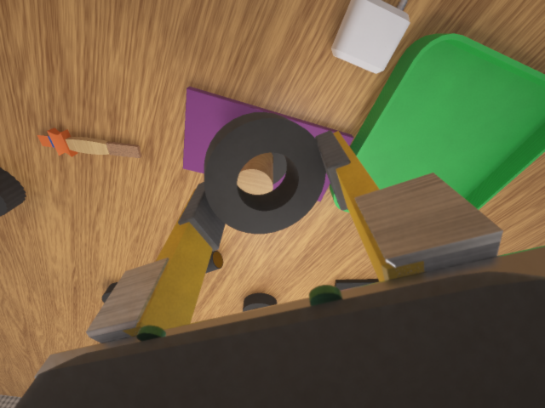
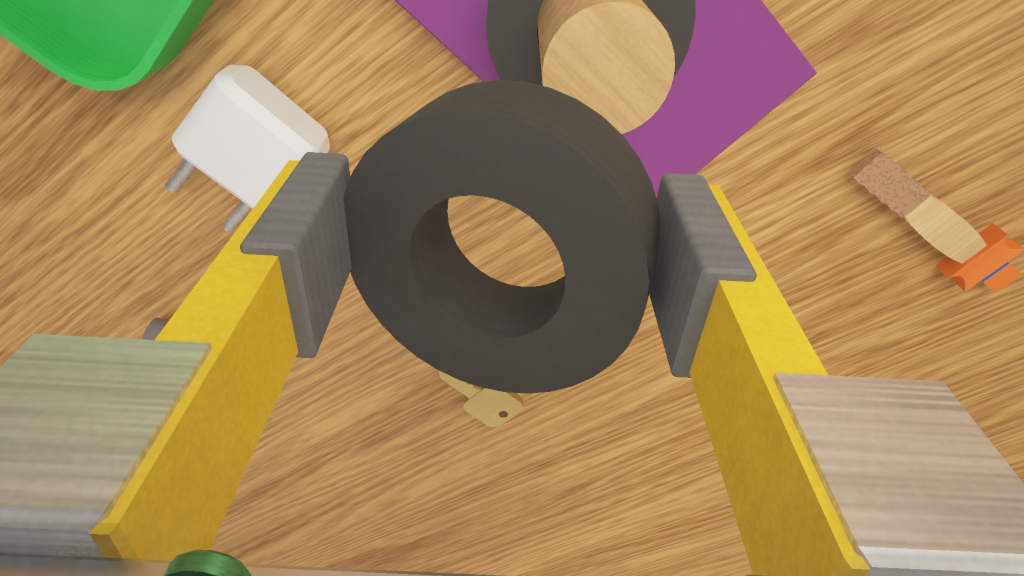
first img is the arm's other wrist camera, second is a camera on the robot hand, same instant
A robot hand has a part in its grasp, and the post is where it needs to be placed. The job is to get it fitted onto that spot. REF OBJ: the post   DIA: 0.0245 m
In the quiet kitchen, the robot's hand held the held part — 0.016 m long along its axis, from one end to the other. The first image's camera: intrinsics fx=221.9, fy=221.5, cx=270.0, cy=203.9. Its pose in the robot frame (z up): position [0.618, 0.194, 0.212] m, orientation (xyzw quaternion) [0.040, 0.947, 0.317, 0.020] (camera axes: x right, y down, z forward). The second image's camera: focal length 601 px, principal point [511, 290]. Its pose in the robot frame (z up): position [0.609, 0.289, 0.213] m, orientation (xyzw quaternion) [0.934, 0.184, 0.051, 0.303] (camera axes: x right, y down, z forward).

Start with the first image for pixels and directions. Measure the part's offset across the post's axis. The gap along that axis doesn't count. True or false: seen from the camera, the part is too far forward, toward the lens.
True

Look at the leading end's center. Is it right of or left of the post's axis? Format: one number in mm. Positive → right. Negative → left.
+2.8

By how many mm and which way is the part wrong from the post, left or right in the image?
2.8 mm right

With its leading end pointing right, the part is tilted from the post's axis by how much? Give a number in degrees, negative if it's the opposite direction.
-14

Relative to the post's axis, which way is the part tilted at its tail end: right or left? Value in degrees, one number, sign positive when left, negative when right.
-14

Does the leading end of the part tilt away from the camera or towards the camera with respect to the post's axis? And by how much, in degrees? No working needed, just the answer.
9° away

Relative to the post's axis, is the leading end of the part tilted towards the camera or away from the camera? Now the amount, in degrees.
9° away
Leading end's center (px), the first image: [260, 169]
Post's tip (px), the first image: [252, 187]
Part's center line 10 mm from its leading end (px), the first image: [265, 178]
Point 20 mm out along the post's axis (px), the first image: [249, 207]
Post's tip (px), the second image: [608, 73]
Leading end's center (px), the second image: [515, 225]
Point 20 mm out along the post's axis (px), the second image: [622, 110]
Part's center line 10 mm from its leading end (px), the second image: [496, 253]
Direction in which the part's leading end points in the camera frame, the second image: [0.30, -0.54, 0.78]
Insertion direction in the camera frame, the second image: [0.02, -0.58, 0.81]
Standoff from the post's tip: 23.8 mm
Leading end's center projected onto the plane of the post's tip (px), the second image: [516, 167]
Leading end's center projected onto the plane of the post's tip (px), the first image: [262, 148]

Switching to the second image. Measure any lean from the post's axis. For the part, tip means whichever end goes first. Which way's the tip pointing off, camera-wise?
Away from the camera.
